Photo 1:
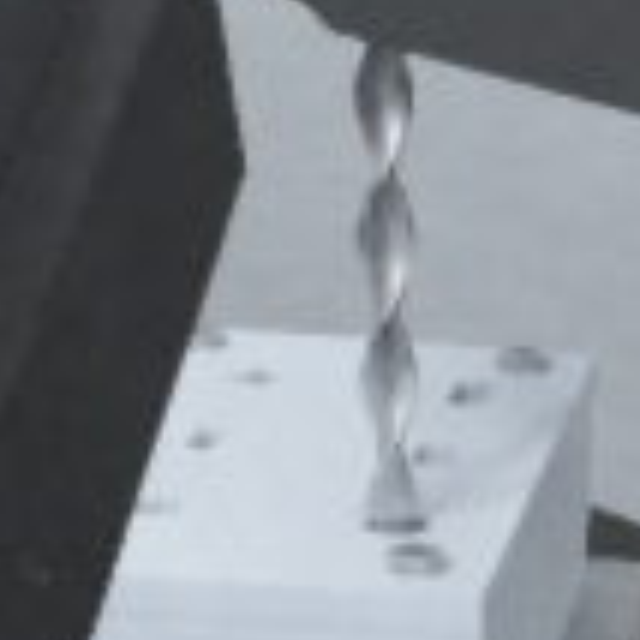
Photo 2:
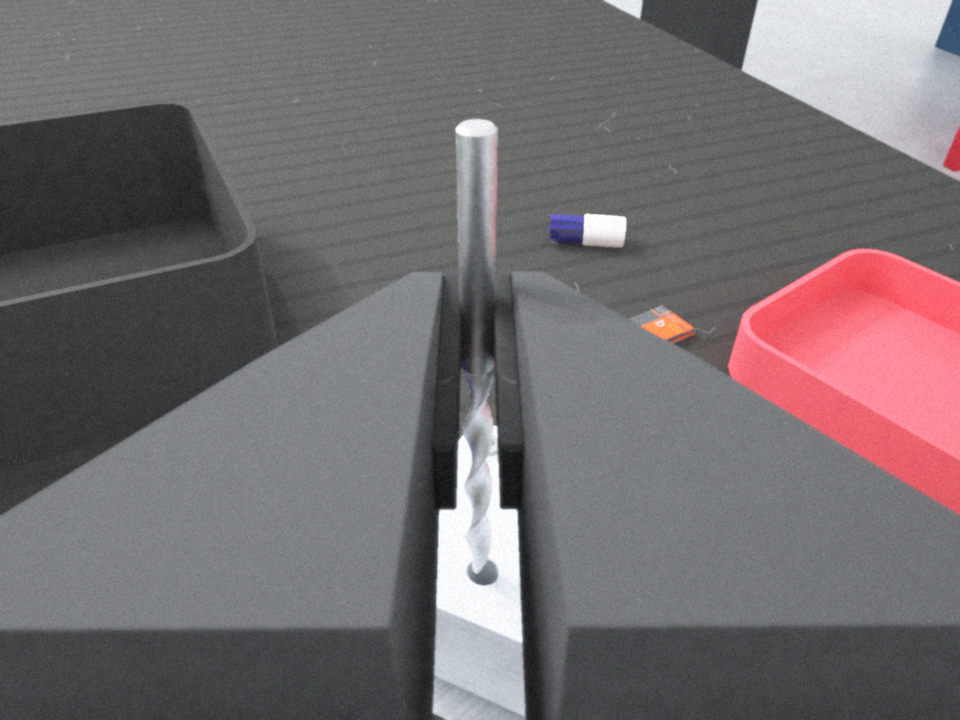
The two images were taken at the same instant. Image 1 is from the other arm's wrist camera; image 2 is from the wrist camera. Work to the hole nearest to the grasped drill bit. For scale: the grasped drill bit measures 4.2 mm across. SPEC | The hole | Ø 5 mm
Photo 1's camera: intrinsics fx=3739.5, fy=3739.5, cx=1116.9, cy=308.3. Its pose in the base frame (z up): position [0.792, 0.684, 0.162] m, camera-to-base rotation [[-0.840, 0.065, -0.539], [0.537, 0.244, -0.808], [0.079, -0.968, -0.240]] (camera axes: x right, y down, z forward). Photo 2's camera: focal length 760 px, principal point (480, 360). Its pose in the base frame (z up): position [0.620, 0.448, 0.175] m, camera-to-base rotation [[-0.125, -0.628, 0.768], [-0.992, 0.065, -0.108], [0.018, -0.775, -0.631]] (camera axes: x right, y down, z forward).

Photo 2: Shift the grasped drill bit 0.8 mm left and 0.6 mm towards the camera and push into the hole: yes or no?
No. That move goes the wrong way. Swing the grasped drill bit's top 3° towards the camera, pivoting on its bottom. Shift the grasped drill bit 0.8 mm right and 0.6 mm towards the camera. Then guide it straight in.
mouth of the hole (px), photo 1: (396, 523)
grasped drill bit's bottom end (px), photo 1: (391, 510)
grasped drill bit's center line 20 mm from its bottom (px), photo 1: (386, 248)
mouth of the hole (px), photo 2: (483, 571)
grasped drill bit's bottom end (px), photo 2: (478, 562)
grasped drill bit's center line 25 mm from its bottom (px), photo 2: (477, 440)
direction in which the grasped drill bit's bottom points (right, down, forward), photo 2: [0.00, 0.81, 0.59]
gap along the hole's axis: 1.3 mm
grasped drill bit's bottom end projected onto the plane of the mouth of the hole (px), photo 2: (478, 567)
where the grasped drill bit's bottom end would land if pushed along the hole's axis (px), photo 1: (390, 527)
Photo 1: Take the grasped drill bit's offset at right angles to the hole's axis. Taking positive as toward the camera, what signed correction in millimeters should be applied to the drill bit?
-0.9 mm
